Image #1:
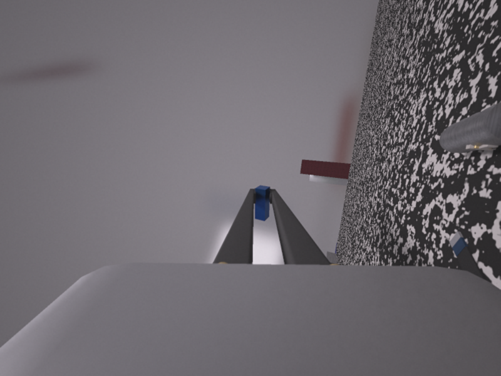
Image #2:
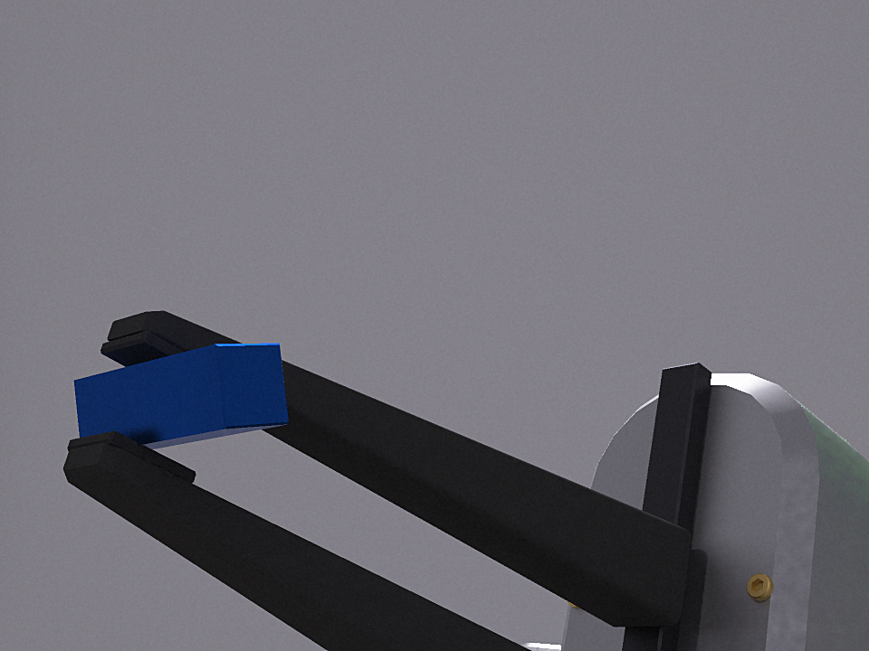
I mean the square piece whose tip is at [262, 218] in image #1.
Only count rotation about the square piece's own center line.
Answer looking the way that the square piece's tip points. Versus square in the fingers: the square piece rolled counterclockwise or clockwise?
Clockwise
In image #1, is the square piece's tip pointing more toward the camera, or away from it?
Away
